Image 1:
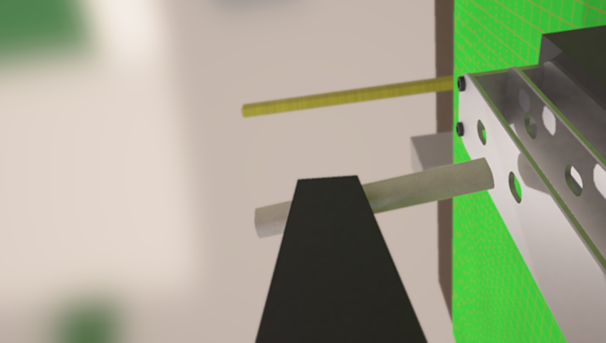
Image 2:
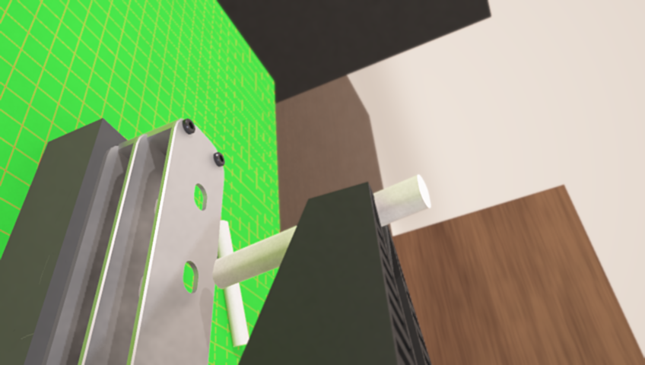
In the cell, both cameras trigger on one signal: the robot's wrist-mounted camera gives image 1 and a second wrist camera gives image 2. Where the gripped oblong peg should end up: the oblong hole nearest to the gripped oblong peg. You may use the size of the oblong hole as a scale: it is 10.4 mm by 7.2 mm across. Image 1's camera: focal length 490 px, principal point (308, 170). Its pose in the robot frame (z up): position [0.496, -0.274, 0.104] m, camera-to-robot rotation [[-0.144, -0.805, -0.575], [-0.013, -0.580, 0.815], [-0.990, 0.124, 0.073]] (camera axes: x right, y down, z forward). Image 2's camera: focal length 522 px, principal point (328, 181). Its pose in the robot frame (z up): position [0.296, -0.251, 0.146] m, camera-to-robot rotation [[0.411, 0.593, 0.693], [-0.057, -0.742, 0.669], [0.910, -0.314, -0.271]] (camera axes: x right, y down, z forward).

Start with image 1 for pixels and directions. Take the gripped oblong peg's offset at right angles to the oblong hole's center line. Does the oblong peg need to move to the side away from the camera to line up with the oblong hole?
Yes
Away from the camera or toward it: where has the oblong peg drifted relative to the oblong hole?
Toward it
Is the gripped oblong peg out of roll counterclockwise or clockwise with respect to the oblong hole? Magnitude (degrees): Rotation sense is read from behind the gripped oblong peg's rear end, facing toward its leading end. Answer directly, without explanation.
Clockwise, 8°
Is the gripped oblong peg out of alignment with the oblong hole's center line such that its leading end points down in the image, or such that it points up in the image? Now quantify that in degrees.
Up, 6°
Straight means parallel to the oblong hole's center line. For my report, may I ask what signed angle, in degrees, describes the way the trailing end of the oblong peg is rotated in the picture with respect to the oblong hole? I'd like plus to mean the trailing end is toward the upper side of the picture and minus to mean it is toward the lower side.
-6°
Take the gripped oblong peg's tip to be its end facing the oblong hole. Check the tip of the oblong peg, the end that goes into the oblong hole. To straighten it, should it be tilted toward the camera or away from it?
Away from it
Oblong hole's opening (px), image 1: (514, 187)
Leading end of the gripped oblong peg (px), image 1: (488, 172)
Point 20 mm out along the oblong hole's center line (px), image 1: (443, 195)
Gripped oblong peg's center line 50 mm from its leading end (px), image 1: (315, 210)
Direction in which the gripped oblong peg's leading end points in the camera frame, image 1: [0.96, -0.22, -0.14]
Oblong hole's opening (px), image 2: (190, 276)
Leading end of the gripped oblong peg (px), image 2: (220, 273)
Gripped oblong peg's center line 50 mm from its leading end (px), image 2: (364, 215)
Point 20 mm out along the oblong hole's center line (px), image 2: (248, 258)
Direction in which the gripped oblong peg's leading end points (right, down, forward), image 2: [-0.85, 0.38, 0.35]
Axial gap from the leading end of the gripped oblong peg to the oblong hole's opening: 7 mm
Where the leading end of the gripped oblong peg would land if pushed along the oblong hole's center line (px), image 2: (201, 279)
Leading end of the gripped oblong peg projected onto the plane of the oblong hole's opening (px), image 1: (514, 169)
